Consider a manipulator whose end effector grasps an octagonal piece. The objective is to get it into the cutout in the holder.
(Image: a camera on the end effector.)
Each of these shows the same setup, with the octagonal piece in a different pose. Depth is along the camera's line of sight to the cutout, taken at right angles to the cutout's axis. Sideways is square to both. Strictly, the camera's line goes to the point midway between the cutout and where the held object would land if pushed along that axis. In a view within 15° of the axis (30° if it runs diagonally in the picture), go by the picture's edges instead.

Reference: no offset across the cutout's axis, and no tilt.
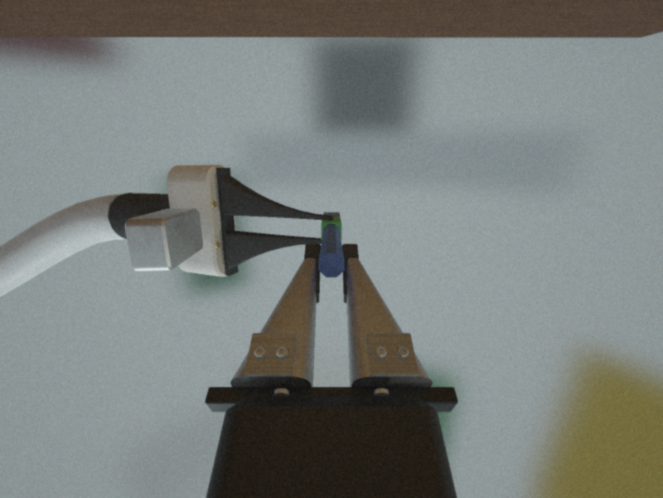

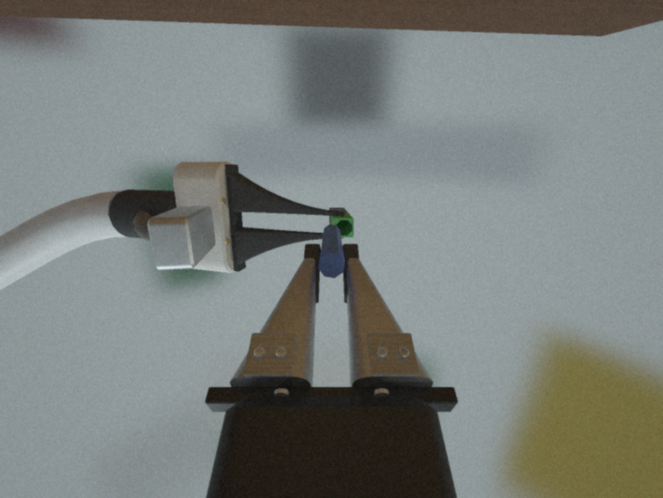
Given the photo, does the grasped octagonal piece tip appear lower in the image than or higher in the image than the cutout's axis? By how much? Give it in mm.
lower, 1.4 mm
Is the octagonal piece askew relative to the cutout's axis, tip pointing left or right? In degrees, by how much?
right, 4.3 deg
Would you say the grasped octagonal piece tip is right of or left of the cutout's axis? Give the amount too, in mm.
left, 10.2 mm

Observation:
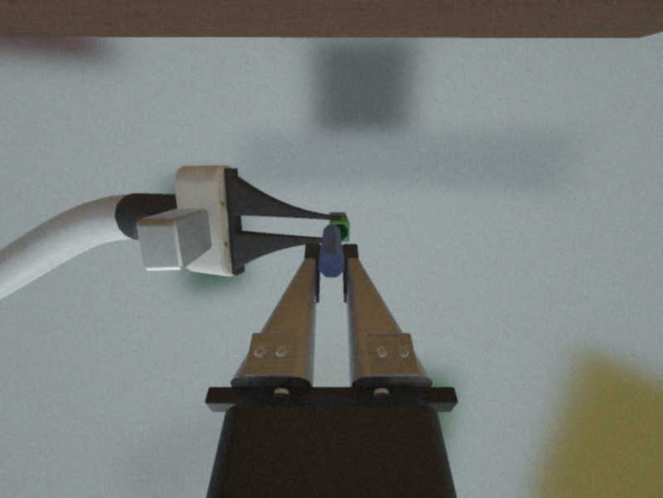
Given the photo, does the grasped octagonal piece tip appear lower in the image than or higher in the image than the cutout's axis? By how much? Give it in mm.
higher, 0.2 mm
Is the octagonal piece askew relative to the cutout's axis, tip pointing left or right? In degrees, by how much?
right, 0.3 deg
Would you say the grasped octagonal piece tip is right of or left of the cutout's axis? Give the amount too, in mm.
left, 5.9 mm

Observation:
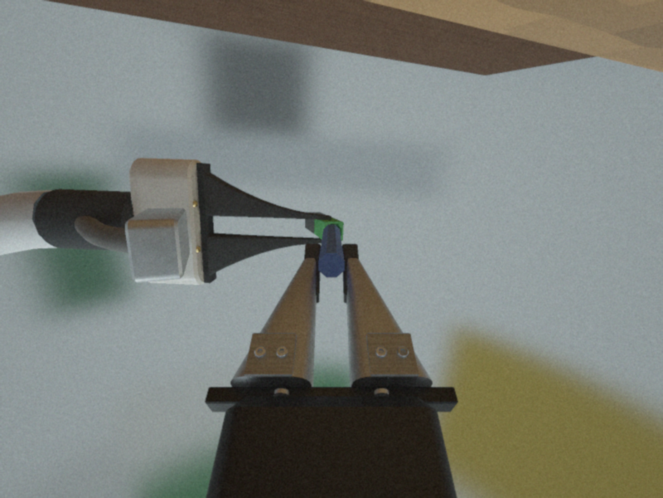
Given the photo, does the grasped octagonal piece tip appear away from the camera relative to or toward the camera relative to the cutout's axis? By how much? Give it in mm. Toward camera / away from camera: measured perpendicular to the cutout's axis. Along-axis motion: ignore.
toward, 2.7 mm
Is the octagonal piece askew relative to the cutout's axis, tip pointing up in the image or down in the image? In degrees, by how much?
up, 9.2 deg
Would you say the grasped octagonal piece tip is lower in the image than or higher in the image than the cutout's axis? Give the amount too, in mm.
lower, 1.4 mm
